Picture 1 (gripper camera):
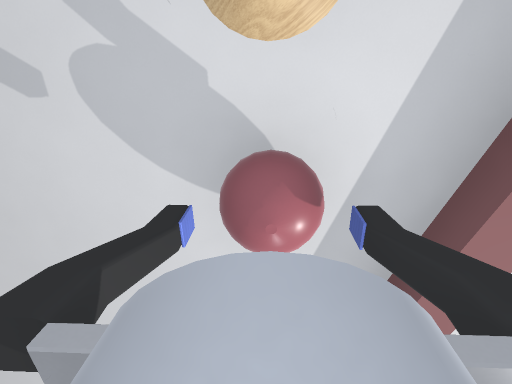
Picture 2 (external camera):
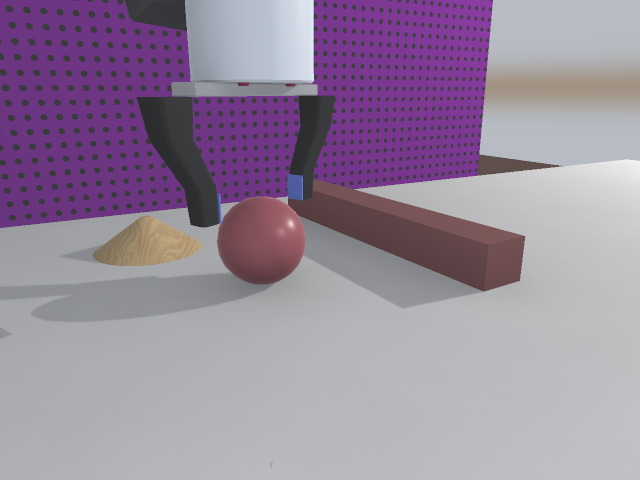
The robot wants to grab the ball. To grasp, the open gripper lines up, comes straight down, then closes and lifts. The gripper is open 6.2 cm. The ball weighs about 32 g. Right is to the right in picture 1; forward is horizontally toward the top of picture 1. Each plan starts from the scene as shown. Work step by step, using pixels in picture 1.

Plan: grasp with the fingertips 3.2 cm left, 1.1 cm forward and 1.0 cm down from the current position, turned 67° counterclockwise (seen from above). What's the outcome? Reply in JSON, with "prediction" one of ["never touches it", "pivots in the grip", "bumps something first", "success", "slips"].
Open fingertips: (176, 237) and (219, 109)
Their height above the table: 3.0 cm
Way in: clear.
Between the pads: nothing. They close 0.7 cm to the side of it.
Answer: {"prediction": "never touches it"}

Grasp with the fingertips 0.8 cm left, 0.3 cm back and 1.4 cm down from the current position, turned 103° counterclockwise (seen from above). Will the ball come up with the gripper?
Open fingertips: (233, 142) and (268, 263)
Their height above the table: 2.6 cm
Way in: clear.
The fingers overlap it by 2.0 cm from their tips.
Width at the pads: 4.5 cm
Once gripped, the pads press on it about 15° from head-on.
Weight: about 32 g
Center of mass: (271, 202), 0.9 cm horizontally from the middle of where it's gripped
The pads can hold that.
Answer: Yes.

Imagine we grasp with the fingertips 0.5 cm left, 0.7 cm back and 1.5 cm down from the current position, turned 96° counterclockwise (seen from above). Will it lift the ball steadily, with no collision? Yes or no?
Open fingertips: (251, 148) and (266, 268)
Their height above the table: 2.5 cm
Way in: clear.
The fingers overlap it by 2.2 cm from their tips.
Width at the pads: 4.6 cm
Once gripped, the pads press on it about 10° from head-on.
Weight: about 32 g
Center of mass: (271, 202), 0.6 cm horizontally from the middle of where it's gripped
The pads can hold that.
Answer: Yes

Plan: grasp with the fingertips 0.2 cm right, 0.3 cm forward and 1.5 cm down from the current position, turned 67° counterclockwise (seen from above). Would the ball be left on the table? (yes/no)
Open fingertips: (250, 248) and (308, 130)
Their height above the table: 2.5 cm
Way in: clear.
The fingers overlap it by 2.2 cm from their tips.
Width at the pads: 4.6 cm
Once gripped, the pads press on it about 10° from head-on.
Weight: about 32 g
Center of mass: (271, 202), 0.1 cm horizontally from the middle of where it's gripped
The pads can hold that.
Answer: no
